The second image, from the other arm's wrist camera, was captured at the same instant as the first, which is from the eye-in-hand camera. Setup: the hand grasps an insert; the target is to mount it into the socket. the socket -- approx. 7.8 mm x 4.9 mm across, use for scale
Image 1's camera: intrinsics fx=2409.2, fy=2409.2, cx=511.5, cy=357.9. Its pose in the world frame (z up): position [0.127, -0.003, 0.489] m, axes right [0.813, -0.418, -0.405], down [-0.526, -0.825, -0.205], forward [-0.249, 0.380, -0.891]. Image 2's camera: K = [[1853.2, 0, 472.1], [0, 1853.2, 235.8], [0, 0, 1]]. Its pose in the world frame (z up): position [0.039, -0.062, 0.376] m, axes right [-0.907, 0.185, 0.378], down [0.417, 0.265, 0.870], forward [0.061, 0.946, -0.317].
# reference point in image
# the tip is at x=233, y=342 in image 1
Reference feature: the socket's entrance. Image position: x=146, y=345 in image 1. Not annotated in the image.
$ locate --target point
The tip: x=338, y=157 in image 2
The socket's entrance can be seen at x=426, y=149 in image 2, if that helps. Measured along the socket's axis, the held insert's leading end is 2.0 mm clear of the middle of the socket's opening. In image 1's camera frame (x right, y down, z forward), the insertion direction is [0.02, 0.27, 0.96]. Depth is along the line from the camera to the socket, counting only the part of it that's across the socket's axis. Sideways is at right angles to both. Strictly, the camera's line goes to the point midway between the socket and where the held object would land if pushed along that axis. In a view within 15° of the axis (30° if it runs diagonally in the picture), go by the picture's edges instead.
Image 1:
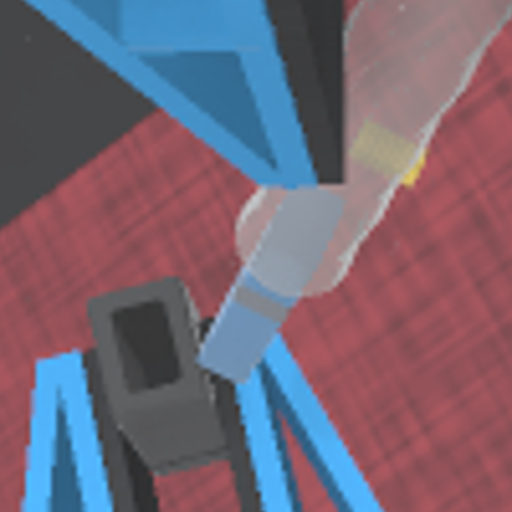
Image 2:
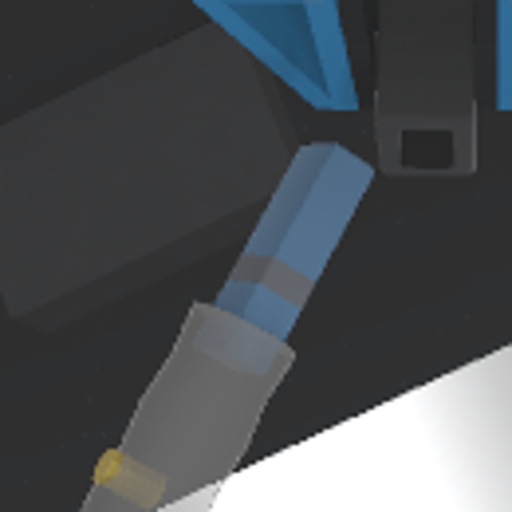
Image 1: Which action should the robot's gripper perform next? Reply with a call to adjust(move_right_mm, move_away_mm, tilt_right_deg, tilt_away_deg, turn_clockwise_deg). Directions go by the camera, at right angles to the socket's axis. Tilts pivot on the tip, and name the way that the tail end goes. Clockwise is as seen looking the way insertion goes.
adjust(-6.8, 4.1, -27, -1, -36)

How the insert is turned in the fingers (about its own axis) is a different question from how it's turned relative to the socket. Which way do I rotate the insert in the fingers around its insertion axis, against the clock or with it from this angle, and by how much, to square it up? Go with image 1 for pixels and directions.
Against the clock, 19°

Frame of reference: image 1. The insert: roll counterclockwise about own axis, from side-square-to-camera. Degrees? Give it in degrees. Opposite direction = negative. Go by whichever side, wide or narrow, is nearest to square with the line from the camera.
5

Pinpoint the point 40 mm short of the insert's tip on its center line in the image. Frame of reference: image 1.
x=390, y=81

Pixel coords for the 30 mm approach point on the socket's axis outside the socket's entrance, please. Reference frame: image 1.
x=79, y=235

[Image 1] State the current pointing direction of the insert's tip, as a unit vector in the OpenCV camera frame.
[-0.38, 0.47, 0.80]

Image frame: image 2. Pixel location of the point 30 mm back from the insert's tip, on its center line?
x=171, y=464

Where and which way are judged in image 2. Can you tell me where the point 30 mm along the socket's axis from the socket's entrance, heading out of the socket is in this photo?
x=419, y=477

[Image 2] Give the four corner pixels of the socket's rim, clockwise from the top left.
x=396, y=129, x=453, y=129, x=454, y=168, x=400, y=168

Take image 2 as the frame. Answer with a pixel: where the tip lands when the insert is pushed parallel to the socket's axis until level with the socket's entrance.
x=339, y=137

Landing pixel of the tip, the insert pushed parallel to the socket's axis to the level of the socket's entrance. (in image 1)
x=236, y=348
